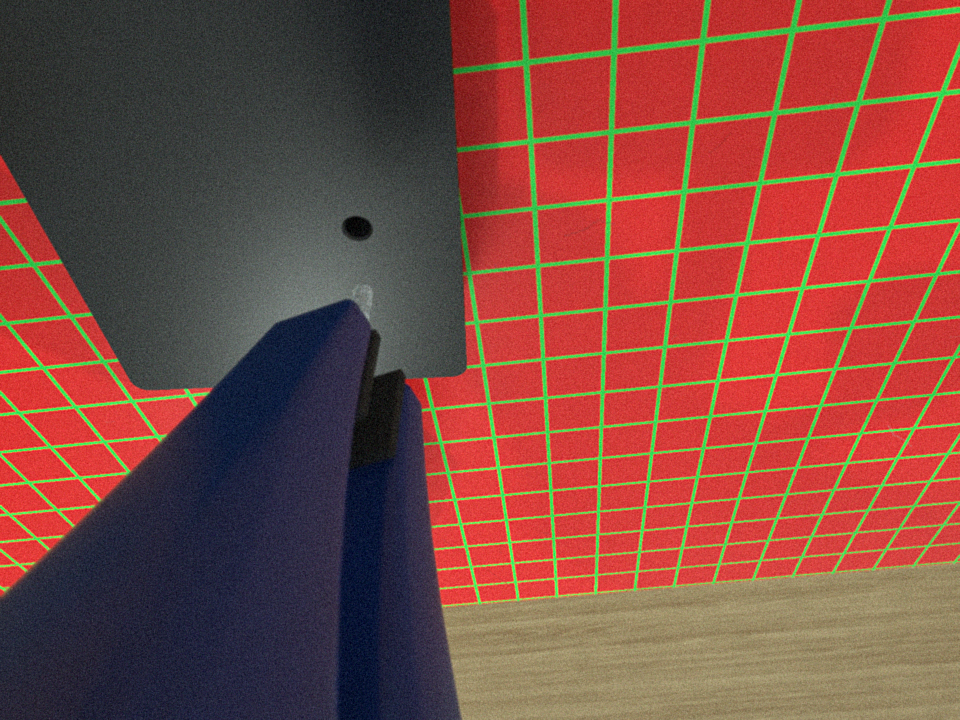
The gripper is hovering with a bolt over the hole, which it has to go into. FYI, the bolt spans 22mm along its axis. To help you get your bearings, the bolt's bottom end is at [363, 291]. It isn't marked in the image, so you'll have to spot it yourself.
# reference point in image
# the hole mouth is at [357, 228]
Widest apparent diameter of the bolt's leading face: 20 px
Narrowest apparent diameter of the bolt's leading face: 16 px
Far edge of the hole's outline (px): [356, 239]
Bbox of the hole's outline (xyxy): [344, 218, 370, 239]
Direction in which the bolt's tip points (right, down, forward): [-0.01, -0.68, 0.73]
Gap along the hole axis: 15.1 mm
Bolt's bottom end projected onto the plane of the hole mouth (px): [369, 231]

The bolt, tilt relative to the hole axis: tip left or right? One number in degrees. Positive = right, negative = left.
2

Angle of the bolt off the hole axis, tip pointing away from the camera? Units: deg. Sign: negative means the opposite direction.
4
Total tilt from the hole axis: 4°
